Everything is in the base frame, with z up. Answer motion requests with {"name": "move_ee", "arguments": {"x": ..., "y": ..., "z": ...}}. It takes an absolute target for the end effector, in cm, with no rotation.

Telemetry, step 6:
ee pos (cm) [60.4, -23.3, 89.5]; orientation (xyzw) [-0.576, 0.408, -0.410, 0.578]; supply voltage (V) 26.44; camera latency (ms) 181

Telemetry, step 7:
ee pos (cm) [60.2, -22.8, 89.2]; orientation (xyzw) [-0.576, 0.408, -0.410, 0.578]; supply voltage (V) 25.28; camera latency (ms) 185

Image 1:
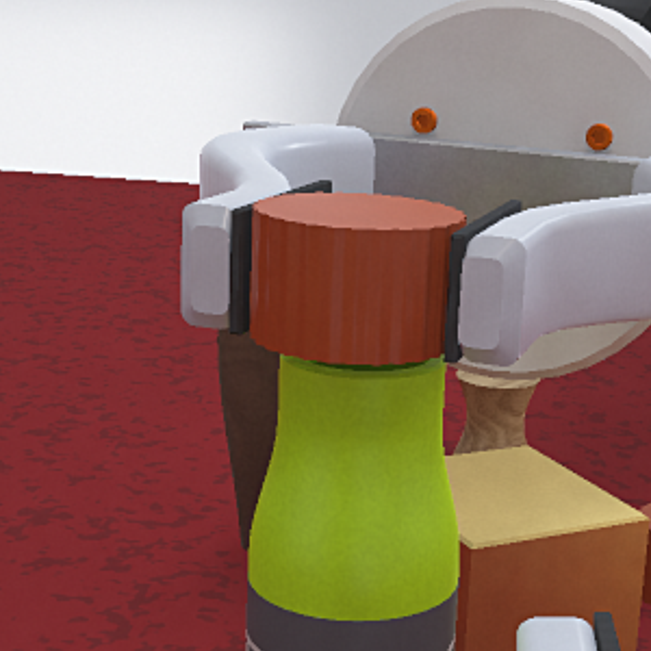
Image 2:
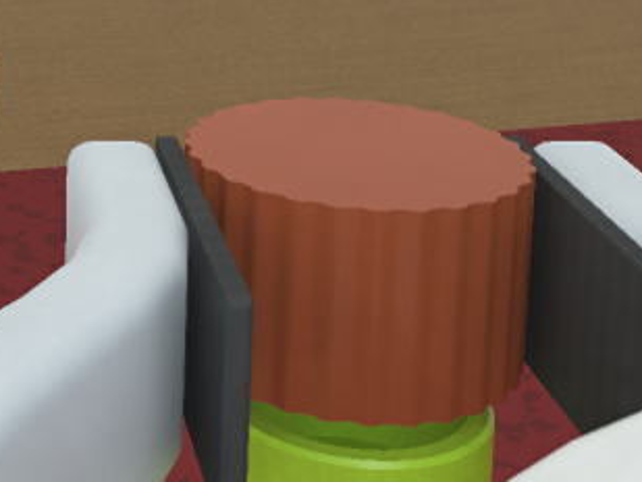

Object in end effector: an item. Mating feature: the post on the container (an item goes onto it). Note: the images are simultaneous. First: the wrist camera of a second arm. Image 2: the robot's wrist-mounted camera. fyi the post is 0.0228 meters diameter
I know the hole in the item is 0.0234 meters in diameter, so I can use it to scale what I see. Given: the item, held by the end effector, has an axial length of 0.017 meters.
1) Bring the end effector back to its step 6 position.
{"name": "move_ee", "arguments": {"x": 60.4, "y": -23.3, "z": 89.5}}
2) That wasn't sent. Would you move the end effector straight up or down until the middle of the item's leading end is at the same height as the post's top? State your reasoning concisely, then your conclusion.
Now at [60.2, -22.8, 89.2]
Move by [0.0, 0.0, -0.3]
x: 60.2 + 0.0 = 60.2
y: -22.8 + 0.0 = -22.8
z: 89.2 - 0.3 = 88.9
Final answer: {"name": "move_ee", "arguments": {"x": 60.2, "y": -22.8, "z": 88.9}}
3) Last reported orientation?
[-0.576, 0.408, -0.410, 0.578]
